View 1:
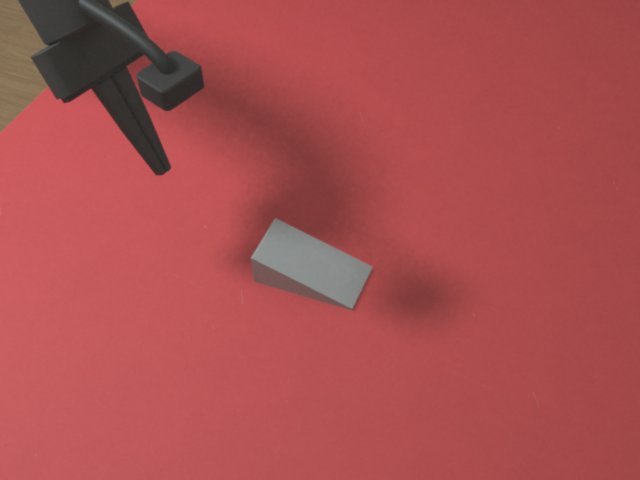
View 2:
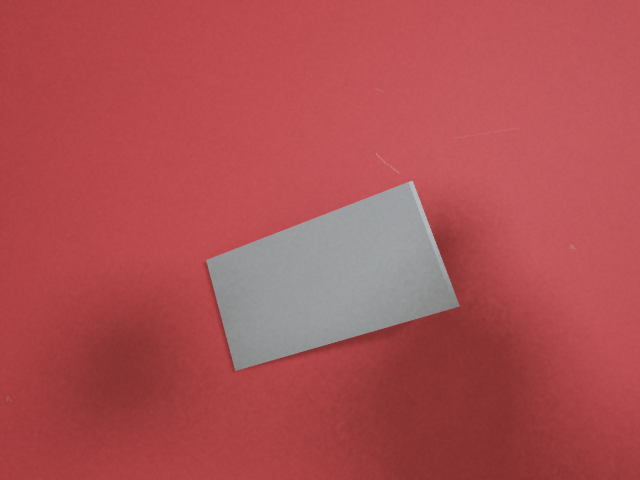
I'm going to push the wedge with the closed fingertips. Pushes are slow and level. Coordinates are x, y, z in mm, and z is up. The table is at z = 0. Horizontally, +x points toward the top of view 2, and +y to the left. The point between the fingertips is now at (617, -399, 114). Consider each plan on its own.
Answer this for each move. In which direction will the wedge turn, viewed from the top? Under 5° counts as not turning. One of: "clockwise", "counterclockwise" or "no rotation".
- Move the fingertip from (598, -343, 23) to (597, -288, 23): counterclockwise
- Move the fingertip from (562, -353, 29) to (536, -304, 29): clockwise
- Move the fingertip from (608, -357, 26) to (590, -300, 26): counterclockwise
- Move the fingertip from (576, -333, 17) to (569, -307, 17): no rotation
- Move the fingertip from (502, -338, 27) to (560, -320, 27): counterclockwise
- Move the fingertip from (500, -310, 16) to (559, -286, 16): counterclockwise
